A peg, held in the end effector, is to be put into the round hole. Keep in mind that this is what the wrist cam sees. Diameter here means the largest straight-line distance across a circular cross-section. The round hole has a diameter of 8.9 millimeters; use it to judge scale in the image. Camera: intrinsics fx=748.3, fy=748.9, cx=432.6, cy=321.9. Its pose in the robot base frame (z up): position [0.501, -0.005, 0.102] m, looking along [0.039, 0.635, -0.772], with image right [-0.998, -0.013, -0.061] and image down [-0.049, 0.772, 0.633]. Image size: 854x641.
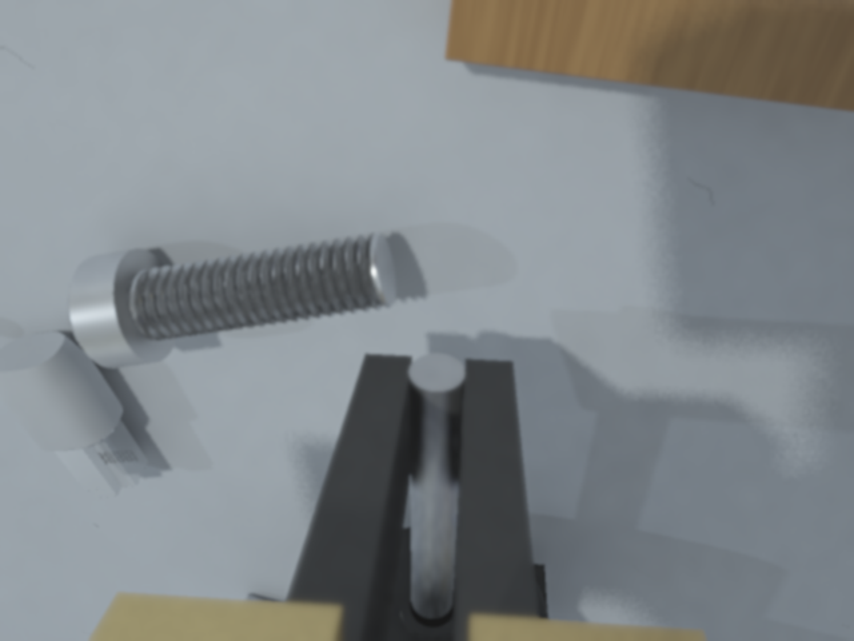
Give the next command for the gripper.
It's lined up and straight, so push it straight in.
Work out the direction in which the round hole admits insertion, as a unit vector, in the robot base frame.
[0.00, 1.00, 0.00]
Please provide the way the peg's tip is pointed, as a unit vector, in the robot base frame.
[0.00, 1.00, 0.00]
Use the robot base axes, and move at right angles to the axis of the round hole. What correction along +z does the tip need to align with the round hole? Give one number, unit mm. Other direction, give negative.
0.3
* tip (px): (432, 599)
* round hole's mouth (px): (432, 605)
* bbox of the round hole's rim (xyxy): [409, 584, 456, 627]
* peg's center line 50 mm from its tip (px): (436, 414)
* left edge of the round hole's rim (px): (409, 604)
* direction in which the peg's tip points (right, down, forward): [-0.01, 0.77, 0.63]
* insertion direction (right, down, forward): [-0.01, 0.77, 0.63]
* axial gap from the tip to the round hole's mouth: 1.6 mm
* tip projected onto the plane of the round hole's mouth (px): (432, 603)
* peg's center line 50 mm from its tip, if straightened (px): (436, 414)
